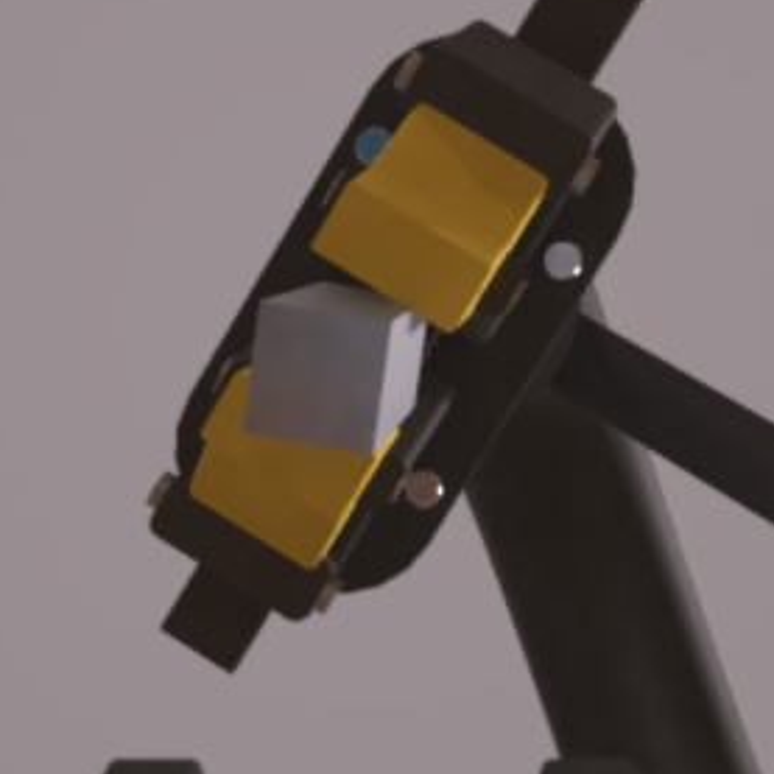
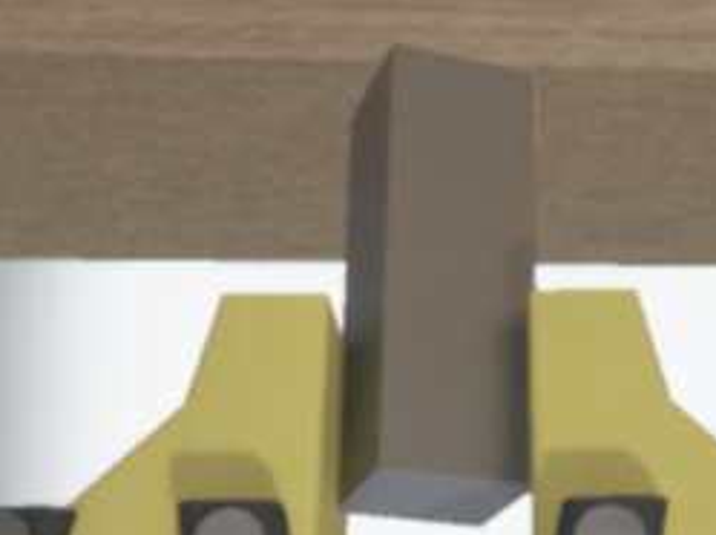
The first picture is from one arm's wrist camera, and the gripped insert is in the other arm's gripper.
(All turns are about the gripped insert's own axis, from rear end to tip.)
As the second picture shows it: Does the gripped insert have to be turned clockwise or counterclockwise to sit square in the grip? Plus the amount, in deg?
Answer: counterclockwise, 23°
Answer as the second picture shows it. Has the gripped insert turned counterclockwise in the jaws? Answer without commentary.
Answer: no
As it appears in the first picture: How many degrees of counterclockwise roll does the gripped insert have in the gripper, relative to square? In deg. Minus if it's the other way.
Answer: 23
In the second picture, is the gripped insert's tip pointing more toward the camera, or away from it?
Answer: away
